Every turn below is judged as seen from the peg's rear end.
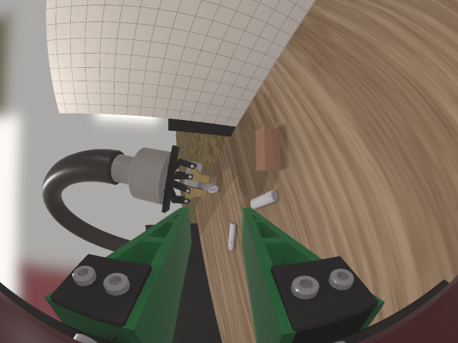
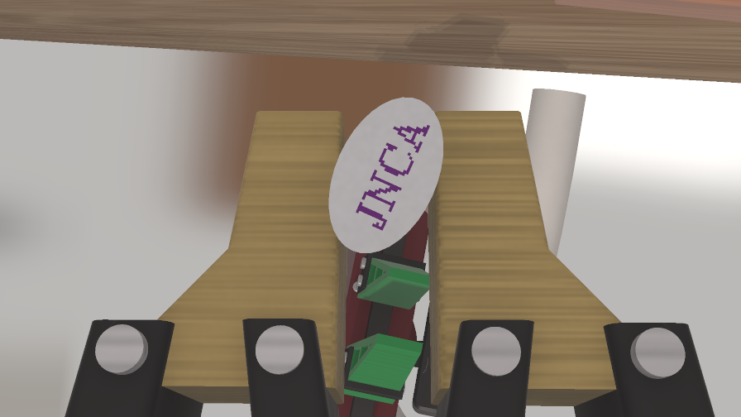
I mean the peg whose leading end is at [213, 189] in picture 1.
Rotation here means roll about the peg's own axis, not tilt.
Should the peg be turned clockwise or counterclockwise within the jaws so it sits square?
Counterclockwise

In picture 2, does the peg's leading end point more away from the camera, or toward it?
Away
